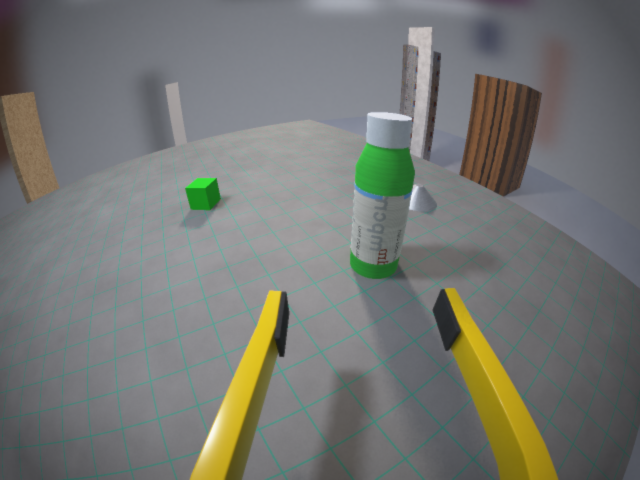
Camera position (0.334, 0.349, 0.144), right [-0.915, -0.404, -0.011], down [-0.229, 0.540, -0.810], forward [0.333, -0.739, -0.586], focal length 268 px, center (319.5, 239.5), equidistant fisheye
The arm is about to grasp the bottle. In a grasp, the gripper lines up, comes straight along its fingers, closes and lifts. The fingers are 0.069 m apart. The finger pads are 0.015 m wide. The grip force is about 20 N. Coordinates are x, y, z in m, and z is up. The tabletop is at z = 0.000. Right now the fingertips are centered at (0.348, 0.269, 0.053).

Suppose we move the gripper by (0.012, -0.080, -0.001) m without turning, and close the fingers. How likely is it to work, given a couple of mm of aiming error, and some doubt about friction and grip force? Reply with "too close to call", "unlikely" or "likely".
too close to call

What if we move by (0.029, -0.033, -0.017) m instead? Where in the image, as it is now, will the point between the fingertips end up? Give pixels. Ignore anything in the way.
(331, 268)

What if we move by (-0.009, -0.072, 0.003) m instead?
(409, 223)

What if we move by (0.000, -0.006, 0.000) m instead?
(368, 293)

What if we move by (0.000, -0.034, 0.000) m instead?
(382, 257)
